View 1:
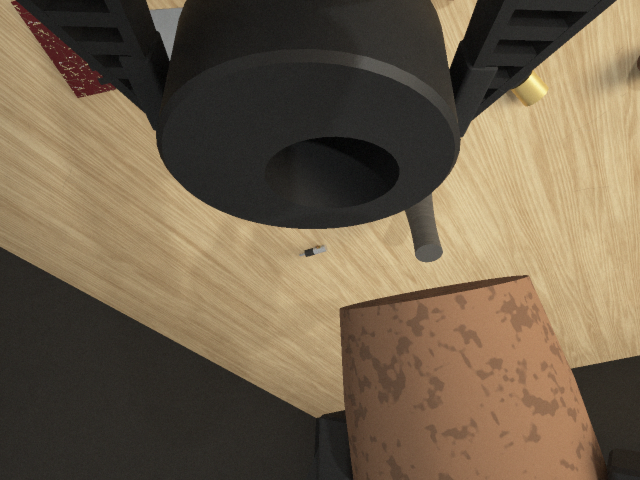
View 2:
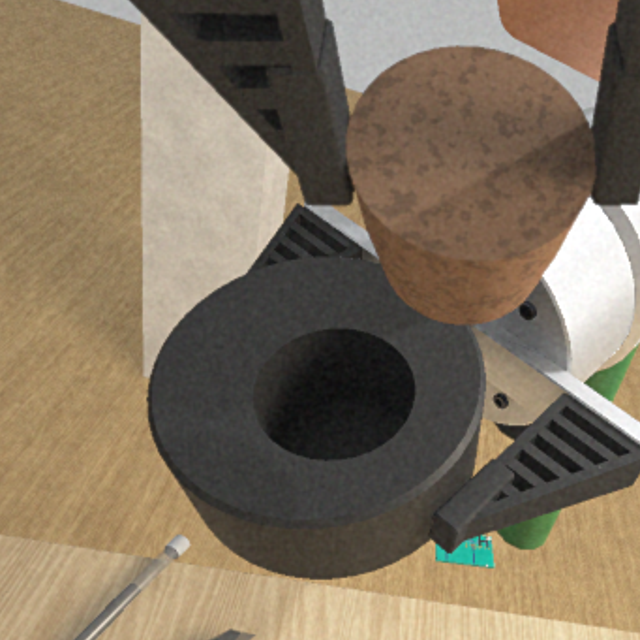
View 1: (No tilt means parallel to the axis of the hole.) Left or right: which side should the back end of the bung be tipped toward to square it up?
Left

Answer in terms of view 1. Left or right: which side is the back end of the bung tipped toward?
Right

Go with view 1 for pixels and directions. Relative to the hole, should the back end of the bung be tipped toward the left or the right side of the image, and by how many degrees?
Toward the left side, 9 degrees

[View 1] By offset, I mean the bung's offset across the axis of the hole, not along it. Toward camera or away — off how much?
19.4 mm toward the camera.

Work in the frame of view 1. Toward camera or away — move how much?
19.4 mm away from the camera.

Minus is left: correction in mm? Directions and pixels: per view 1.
-17.3 mm

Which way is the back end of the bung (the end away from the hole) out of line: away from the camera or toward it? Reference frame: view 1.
Away from the camera
